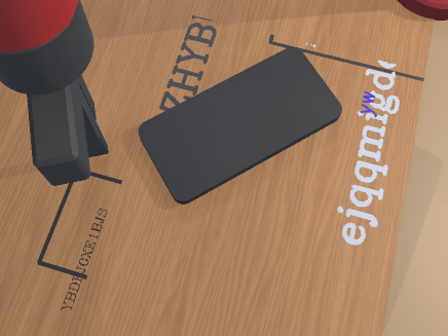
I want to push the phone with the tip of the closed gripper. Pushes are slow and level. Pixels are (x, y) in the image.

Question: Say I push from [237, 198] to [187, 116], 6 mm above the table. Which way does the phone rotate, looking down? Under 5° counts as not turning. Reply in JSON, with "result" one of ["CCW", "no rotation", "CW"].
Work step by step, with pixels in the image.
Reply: In the image, it goes mostly up.
The center of mass is at [240, 121].
The push's line passes left of the center of mass.
Pushing up, left of the center of mass, turns it clockwise.
Answer: {"result": "CW"}
